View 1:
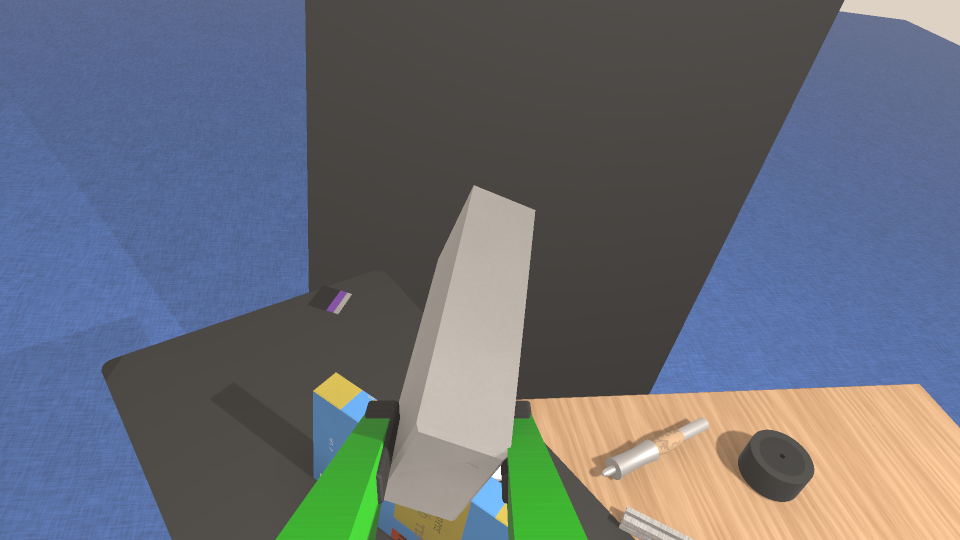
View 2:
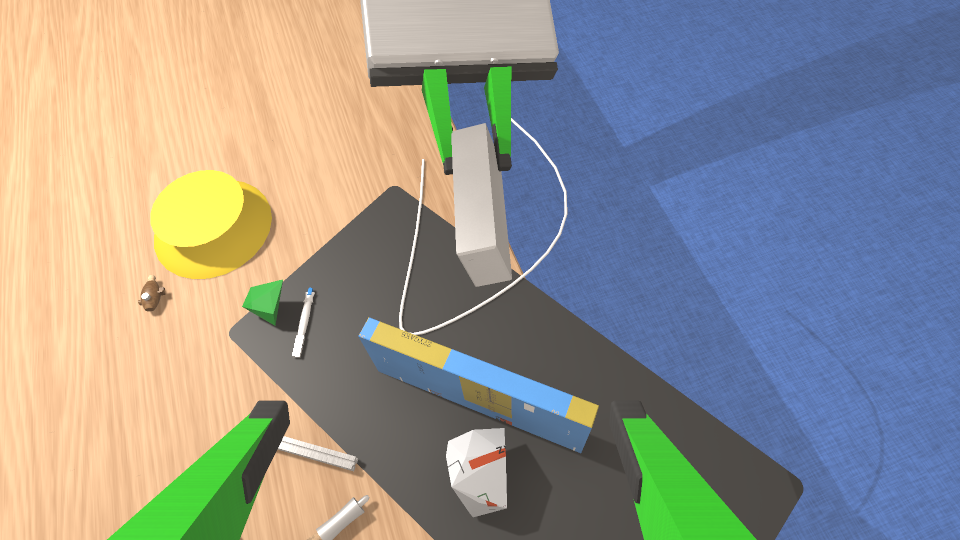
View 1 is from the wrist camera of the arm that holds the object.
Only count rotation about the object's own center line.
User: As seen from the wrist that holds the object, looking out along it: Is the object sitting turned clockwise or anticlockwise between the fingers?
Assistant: Clockwise

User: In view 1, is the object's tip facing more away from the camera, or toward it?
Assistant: Away
